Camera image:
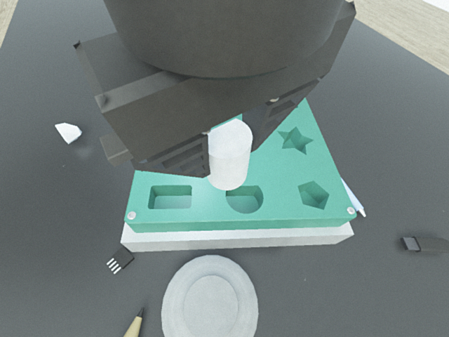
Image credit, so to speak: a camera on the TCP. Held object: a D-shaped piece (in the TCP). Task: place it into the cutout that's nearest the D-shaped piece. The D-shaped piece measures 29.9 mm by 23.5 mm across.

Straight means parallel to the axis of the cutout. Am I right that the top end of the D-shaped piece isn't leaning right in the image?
Yes

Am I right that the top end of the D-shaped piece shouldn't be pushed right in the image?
No

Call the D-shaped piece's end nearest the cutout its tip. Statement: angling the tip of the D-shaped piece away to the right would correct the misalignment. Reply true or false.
false

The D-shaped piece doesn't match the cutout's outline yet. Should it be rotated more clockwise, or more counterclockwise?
It should be rotated more clockwise.

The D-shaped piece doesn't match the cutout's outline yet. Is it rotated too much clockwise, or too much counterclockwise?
It's rotated too much counterclockwise.

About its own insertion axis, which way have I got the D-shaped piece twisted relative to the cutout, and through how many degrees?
Counterclockwise, through 28 degrees.

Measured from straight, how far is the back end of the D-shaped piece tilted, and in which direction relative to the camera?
6°, toward the camera

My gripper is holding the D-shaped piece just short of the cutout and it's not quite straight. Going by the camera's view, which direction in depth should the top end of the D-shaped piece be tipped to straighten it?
Away from the camera

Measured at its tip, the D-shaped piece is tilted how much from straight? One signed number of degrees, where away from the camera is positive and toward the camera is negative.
+6°

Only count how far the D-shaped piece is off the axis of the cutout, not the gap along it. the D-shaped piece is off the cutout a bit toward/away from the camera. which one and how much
away, 2.4 mm

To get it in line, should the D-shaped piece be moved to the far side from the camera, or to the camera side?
To the camera side, 2.4 mm.

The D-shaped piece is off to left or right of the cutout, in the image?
Left

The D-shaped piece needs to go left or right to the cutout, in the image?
Right
